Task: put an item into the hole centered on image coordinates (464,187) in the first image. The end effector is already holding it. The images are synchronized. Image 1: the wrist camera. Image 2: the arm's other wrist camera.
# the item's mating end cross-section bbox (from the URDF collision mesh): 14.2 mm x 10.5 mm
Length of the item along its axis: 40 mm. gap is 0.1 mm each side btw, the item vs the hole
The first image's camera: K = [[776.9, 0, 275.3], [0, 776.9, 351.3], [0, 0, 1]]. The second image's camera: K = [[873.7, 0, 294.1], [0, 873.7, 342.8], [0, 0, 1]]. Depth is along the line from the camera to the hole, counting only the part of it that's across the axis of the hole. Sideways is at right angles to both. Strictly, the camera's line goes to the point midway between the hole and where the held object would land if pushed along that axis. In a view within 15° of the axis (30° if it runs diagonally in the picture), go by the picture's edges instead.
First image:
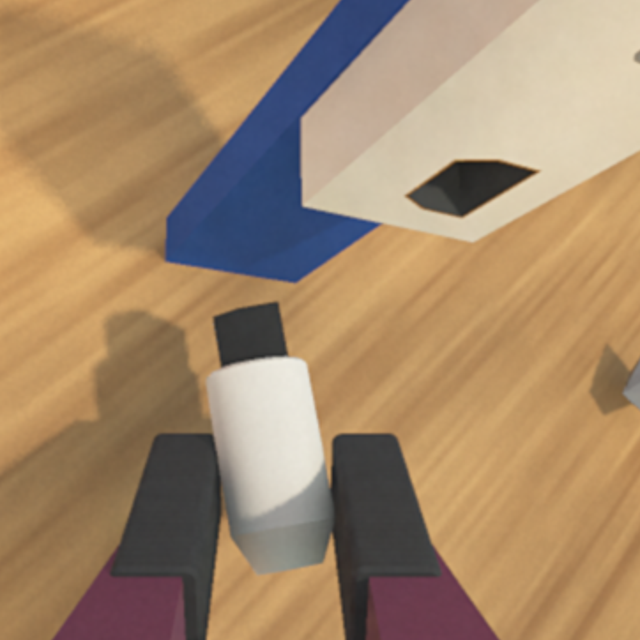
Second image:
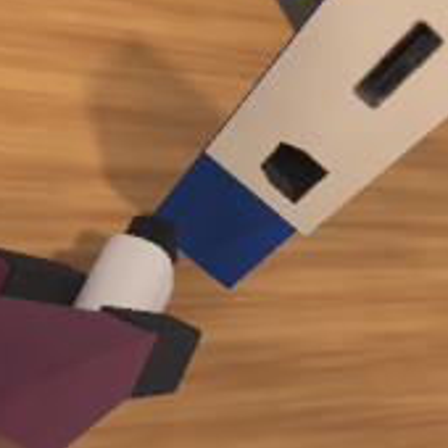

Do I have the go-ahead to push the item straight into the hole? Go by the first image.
No. Swing the item's tail end 10 degrees left, pivoting on its tip. Twist it 26 degrees clockwise, as seen from its tail end. Move the item 31.7 mm right and 27.6 mm closer to the camera. Then push it straight in.
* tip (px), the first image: (246, 319)
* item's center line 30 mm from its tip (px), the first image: (278, 503)
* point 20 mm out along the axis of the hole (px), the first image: (475, 337)
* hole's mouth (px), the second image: (291, 171)
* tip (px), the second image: (156, 234)
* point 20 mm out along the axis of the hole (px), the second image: (245, 235)
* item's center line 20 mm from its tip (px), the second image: (123, 299)
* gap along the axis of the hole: 8.0 mm
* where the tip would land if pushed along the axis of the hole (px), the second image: (173, 212)
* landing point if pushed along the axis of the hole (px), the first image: (246, 273)

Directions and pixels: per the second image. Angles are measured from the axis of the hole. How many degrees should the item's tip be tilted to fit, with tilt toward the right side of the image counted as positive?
10°

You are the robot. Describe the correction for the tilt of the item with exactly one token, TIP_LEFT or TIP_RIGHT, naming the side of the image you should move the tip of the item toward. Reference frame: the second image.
TIP_RIGHT

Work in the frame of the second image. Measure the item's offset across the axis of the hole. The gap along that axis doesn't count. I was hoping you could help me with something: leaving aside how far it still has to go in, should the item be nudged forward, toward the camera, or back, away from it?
forward
